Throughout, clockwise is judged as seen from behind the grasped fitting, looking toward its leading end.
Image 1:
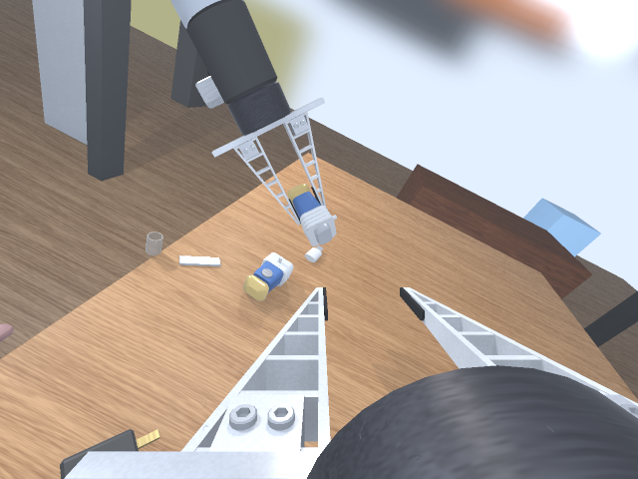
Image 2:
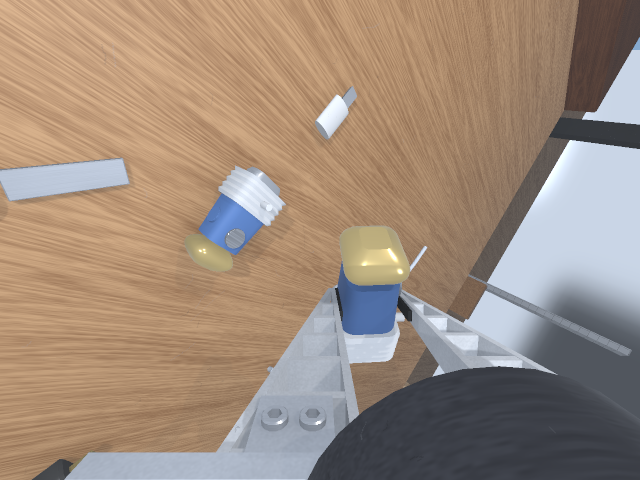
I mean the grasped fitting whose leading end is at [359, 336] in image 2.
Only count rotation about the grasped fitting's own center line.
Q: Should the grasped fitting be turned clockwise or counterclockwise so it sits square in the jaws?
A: Clockwise
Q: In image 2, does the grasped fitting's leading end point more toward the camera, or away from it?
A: Away
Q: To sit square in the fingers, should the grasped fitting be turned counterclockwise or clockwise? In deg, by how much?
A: Clockwise, 3°
